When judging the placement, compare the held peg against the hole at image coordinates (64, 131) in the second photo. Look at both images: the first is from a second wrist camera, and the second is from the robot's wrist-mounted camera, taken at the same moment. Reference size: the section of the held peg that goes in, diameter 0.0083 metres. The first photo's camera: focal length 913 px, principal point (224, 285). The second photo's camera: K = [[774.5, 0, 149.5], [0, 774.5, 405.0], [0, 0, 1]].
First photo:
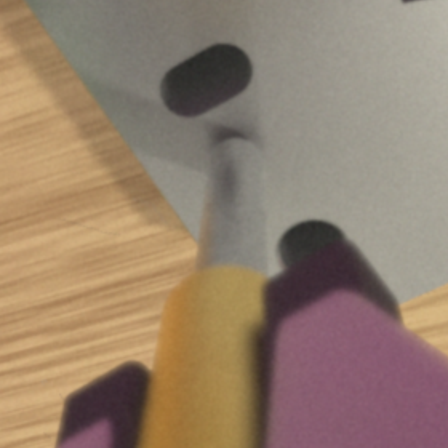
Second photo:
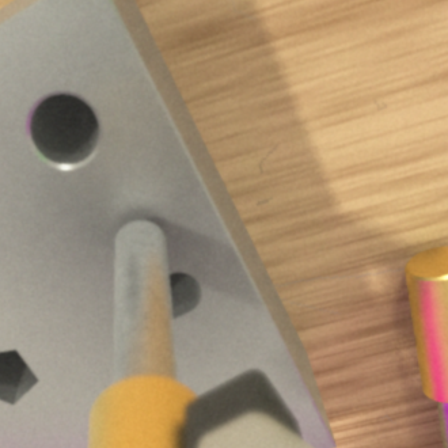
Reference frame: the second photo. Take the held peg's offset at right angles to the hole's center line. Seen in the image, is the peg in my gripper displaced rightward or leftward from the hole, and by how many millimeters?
Rightward, 14 mm
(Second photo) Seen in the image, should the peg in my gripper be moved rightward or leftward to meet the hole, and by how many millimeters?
Leftward, 14 mm
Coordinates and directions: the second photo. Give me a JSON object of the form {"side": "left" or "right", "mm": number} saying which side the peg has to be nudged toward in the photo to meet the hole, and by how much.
{"side": "left", "mm": 14}
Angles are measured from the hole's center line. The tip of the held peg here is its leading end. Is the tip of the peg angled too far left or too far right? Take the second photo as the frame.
Too far left
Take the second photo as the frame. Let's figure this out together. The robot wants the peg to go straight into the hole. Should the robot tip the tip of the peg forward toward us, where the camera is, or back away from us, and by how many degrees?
Back away from us, 5 degrees.
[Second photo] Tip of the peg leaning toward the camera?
Yes
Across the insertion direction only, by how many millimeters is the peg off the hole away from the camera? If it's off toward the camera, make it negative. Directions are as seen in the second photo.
+15 mm
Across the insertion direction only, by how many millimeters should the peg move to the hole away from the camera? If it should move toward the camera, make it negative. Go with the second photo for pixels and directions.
-15 mm
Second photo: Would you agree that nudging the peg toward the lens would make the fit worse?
No
